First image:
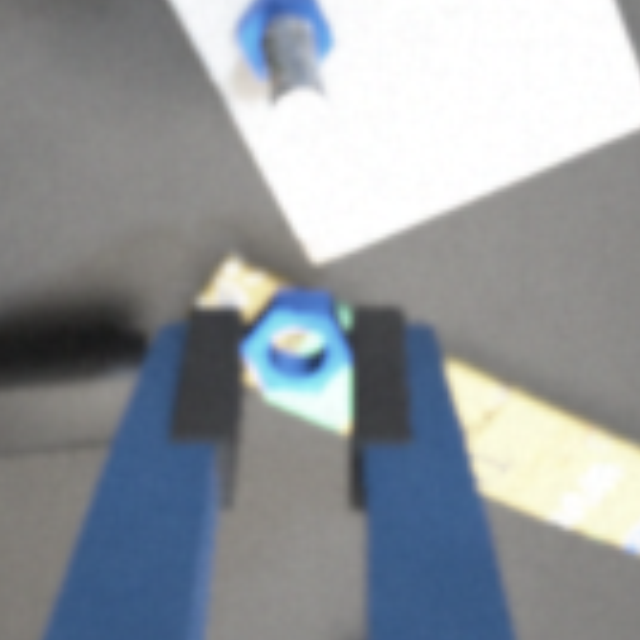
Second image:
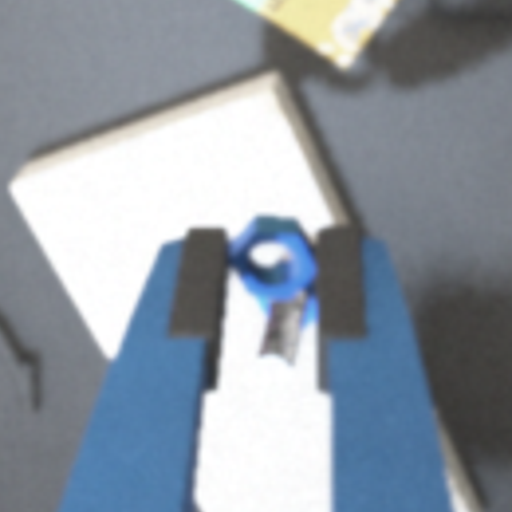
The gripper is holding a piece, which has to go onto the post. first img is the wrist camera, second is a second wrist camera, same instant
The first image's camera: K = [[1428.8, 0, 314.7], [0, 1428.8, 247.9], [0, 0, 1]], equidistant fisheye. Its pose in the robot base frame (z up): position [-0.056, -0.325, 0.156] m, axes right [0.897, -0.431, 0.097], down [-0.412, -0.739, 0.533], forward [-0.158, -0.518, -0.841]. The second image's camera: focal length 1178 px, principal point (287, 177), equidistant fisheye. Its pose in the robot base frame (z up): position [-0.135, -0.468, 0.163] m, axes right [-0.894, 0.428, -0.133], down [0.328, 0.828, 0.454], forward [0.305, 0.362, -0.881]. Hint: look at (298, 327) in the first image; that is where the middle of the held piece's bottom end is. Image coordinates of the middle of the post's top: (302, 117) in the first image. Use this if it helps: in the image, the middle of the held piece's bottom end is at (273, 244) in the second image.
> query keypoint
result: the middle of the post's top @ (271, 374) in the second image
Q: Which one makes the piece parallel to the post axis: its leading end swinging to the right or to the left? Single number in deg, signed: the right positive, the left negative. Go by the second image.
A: 7
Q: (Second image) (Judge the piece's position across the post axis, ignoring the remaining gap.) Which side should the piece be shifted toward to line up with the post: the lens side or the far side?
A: the far side
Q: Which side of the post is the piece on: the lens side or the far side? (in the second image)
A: the lens side
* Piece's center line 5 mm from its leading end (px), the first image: (297, 354)
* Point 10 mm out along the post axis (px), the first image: (312, 166)
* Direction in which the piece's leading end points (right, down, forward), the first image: [0.02, -0.50, 0.87]
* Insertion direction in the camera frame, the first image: [-0.10, -0.53, 0.84]
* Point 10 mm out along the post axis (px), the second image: (260, 418)
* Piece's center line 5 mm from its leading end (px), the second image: (272, 266)
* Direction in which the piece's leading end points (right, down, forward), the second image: [0.02, -0.50, 0.87]
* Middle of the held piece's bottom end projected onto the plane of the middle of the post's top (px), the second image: (276, 232)
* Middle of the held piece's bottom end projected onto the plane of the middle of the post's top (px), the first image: (296, 310)
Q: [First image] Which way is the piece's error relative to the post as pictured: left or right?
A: Left
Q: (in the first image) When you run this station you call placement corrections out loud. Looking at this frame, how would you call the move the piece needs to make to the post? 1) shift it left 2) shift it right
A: 2
